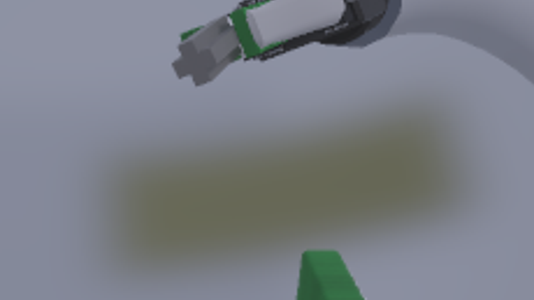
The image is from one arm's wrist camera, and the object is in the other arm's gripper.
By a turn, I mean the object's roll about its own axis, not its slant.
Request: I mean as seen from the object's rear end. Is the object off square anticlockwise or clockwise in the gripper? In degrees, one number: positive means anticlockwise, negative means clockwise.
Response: 0.2

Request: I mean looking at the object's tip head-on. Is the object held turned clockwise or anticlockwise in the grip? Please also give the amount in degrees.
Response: clockwise, 0.2 degrees

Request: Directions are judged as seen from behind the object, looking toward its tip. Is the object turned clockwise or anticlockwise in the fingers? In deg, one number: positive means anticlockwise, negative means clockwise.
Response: 0.2

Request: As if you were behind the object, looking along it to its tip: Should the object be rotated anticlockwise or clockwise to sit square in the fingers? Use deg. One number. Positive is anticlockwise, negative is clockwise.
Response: -0.2
